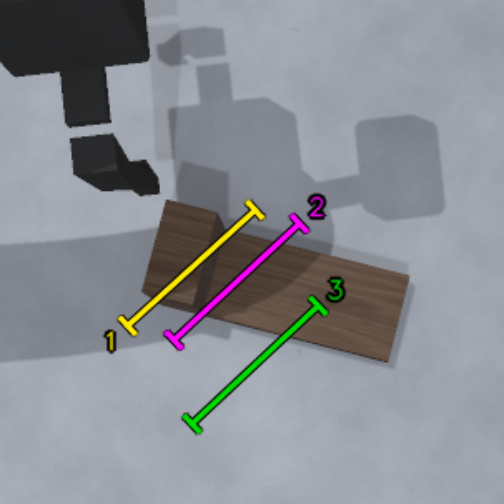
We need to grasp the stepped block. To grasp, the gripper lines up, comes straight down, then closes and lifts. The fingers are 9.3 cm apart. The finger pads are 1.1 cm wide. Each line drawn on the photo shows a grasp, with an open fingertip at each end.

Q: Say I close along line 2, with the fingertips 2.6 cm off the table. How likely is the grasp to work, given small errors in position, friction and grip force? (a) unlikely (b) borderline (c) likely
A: a
